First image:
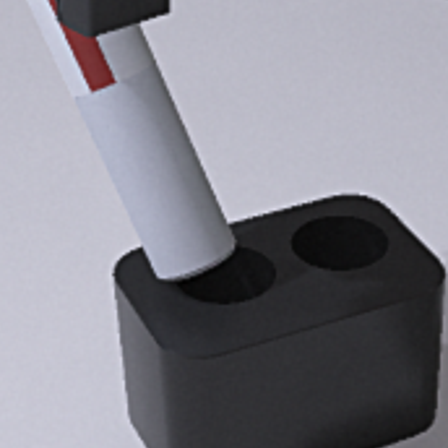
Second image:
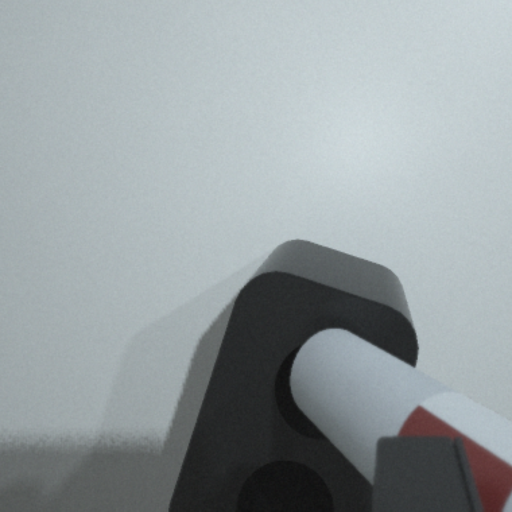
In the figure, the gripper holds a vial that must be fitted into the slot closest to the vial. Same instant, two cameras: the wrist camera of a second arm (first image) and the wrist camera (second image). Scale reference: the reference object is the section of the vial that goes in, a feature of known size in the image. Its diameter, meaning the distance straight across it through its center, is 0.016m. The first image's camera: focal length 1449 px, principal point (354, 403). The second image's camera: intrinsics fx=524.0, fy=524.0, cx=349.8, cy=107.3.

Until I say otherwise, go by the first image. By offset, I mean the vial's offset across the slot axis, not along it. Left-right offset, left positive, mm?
5.0 mm
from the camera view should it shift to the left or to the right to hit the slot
to the right
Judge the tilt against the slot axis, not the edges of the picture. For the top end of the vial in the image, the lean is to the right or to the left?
left
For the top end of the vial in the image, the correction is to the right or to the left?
right
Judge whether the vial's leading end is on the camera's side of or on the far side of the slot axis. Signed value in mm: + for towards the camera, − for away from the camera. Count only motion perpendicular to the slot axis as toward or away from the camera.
+2.3
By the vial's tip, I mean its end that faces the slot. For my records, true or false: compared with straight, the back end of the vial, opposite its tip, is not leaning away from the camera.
False
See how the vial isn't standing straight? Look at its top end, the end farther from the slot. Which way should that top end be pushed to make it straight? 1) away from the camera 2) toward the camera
2
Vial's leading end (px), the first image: (198, 262)
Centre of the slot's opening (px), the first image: (225, 274)
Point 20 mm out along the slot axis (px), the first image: (221, 183)
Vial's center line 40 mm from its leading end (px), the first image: (105, 59)
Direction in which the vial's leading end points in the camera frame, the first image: [0.37, 0.85, 0.37]
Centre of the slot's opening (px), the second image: (322, 389)
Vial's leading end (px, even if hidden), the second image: (328, 371)
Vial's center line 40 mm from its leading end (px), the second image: (460, 472)
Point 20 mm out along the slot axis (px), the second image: (313, 448)
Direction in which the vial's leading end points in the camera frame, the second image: [-0.44, 0.14, 0.89]
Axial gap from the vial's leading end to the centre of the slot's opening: 4.4 mm
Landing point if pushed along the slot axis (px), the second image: (329, 361)
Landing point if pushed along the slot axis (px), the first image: (199, 282)
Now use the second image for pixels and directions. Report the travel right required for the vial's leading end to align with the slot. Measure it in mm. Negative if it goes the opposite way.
-0.6
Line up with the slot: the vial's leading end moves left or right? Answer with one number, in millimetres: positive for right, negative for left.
-0.6
